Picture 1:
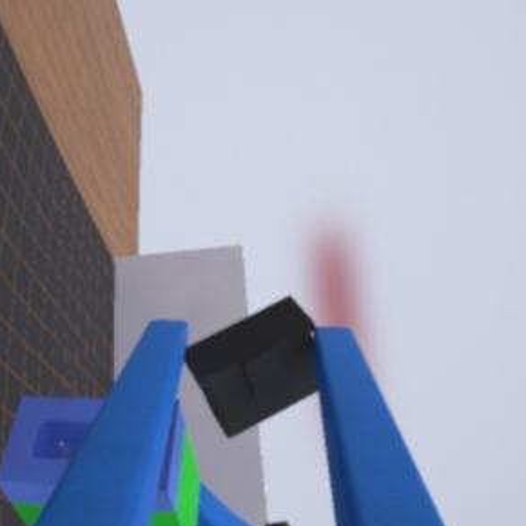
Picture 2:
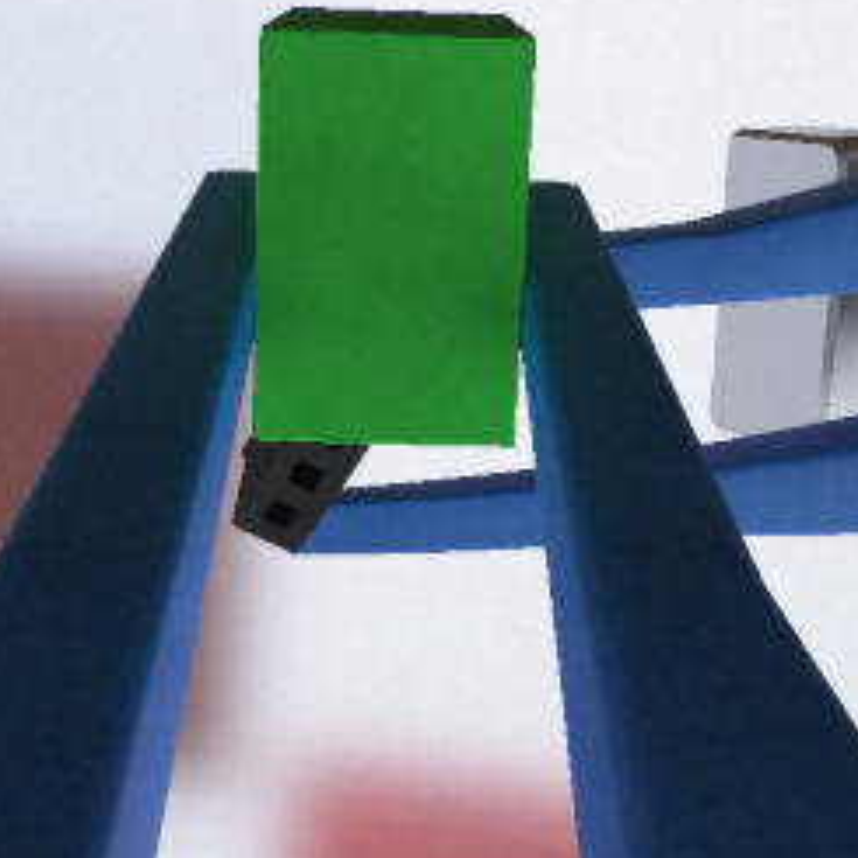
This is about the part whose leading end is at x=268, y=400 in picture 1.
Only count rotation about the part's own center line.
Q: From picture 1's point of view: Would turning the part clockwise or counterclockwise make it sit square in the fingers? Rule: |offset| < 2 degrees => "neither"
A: Clockwise
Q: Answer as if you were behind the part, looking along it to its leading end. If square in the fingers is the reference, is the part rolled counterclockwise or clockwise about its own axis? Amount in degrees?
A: 27 degrees counterclockwise
